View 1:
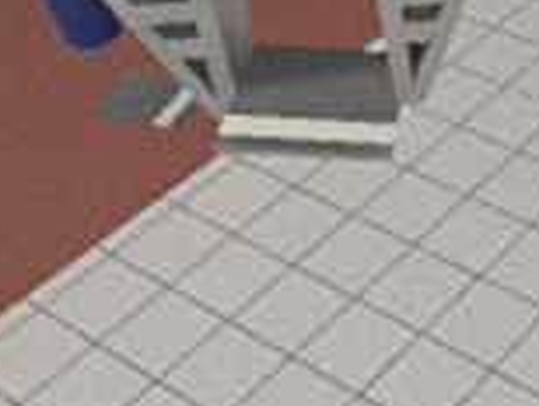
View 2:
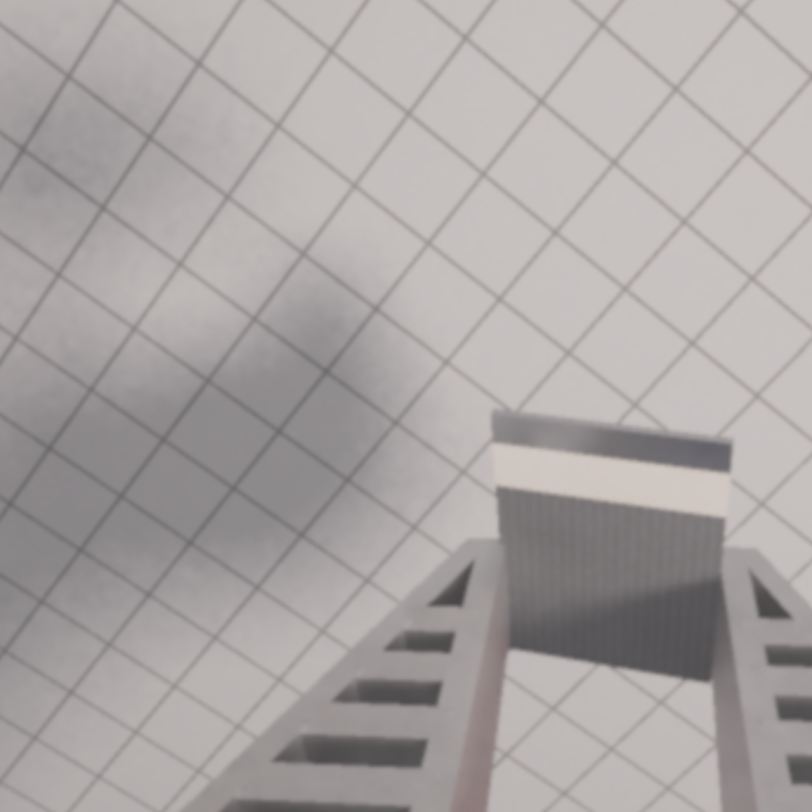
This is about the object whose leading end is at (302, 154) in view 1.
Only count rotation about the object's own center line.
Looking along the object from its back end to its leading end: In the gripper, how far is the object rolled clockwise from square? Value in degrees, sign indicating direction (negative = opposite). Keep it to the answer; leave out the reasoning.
-9.5

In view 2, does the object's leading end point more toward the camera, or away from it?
toward

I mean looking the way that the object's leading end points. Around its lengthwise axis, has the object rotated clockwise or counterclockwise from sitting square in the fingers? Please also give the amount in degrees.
counterclockwise, 9.5°

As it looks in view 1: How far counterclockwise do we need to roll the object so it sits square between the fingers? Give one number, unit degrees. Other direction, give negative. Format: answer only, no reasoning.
+9.5
